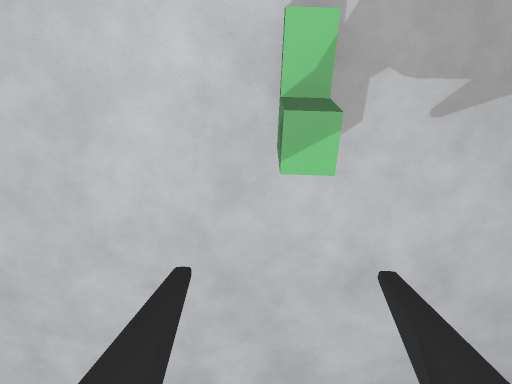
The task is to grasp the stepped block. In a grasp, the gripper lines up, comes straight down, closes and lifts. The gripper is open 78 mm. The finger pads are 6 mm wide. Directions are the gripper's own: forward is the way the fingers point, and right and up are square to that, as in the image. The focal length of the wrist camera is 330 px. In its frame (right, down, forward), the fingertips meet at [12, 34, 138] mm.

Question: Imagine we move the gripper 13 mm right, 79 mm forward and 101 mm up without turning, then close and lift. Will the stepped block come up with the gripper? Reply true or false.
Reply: false
